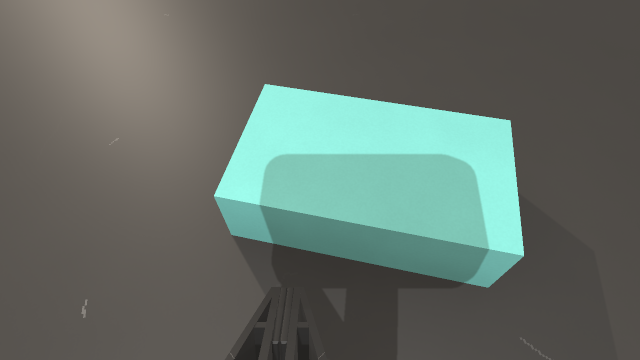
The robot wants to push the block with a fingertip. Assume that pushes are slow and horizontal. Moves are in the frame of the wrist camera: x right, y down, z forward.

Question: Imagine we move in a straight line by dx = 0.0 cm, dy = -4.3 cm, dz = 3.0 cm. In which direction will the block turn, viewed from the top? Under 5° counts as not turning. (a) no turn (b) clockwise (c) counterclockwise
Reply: b

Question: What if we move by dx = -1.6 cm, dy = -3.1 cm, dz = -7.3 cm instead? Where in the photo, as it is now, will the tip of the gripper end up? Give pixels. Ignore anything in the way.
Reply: (48, 252)

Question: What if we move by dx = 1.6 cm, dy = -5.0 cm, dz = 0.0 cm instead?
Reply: (342, 137)

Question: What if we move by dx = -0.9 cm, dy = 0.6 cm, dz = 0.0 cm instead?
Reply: (256, 326)

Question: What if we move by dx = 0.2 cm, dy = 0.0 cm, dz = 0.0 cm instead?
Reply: (293, 307)
